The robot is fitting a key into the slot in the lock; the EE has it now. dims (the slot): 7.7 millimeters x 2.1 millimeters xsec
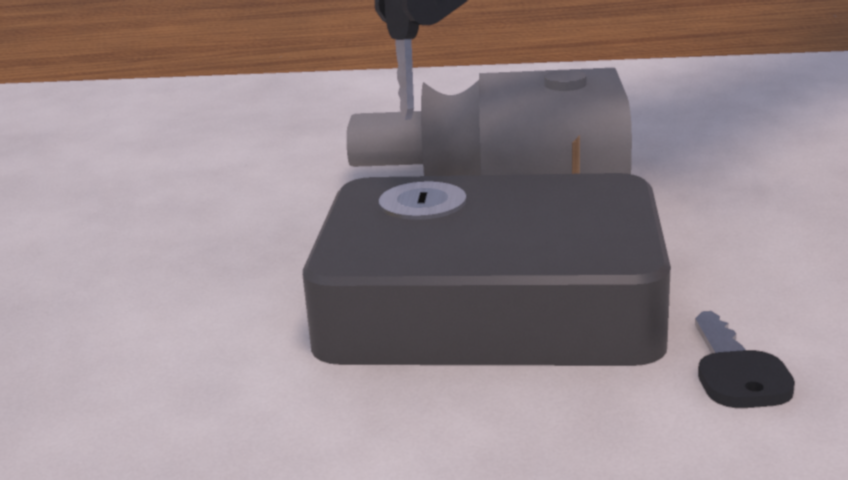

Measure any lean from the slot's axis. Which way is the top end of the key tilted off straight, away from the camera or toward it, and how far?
Away from the camera, 12 degrees
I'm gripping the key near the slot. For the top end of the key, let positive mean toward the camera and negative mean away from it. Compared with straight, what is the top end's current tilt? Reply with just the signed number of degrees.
-12
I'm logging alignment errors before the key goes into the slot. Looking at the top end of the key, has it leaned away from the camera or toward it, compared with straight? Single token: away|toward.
away
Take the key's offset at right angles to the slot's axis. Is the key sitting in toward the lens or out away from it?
out
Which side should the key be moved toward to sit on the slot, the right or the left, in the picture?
right
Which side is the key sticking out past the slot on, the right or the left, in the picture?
left
